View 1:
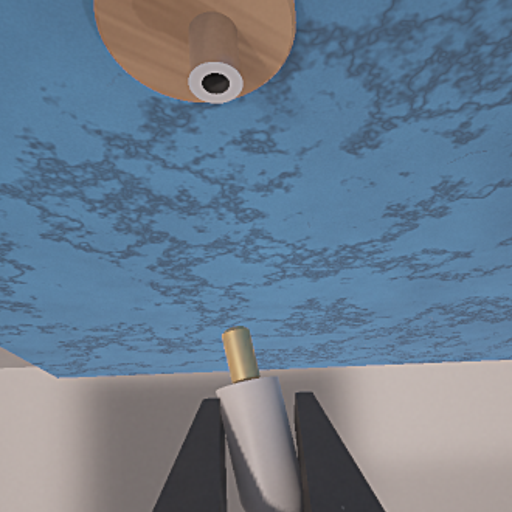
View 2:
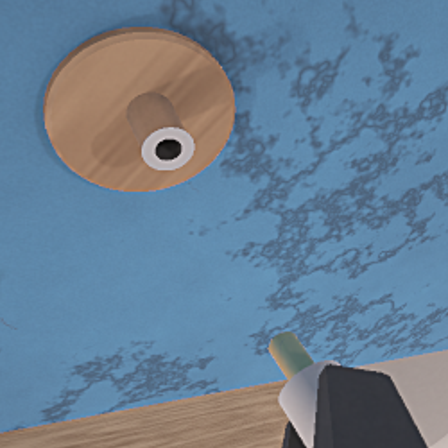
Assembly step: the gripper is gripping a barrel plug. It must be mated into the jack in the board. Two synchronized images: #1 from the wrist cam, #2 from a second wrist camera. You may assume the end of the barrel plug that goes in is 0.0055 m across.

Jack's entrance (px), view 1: (215, 83)
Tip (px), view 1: (234, 328)
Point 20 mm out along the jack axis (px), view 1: (220, 171)
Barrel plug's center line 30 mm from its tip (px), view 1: (270, 484)
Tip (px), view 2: (279, 339)
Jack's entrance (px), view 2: (168, 149)
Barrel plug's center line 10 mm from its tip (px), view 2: (307, 380)
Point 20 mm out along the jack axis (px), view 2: (201, 217)
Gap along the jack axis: 51.7 mm
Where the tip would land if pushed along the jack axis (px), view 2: (181, 146)
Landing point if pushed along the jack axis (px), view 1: (221, 92)

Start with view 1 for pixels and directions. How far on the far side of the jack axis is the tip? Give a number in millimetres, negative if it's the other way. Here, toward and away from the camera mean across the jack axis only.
2.6

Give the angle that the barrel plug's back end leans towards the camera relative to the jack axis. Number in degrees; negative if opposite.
-1

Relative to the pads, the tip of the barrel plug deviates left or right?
Left

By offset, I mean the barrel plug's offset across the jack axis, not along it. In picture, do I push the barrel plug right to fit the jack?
No

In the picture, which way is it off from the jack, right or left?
right
